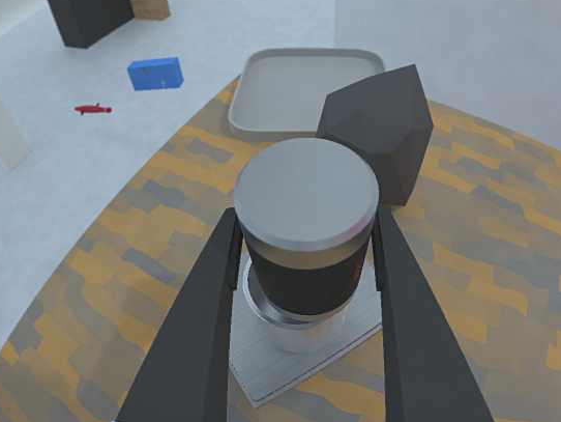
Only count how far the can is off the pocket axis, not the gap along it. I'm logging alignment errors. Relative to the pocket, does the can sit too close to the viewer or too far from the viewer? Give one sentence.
It sits too close to the viewer.
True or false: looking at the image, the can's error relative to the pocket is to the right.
True
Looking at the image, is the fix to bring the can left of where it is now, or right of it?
The fix is to bring it left.
